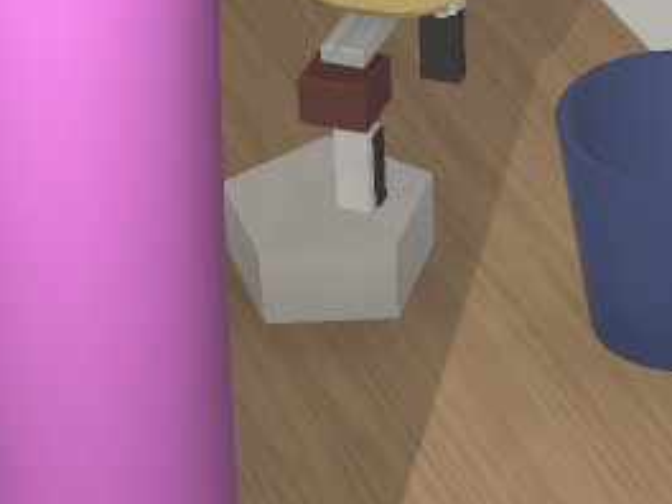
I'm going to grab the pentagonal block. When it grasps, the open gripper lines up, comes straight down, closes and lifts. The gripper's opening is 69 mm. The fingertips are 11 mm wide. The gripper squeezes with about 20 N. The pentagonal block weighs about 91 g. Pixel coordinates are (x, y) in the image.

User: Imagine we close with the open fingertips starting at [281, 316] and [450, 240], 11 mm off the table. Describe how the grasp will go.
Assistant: It slips out as the fingers close.
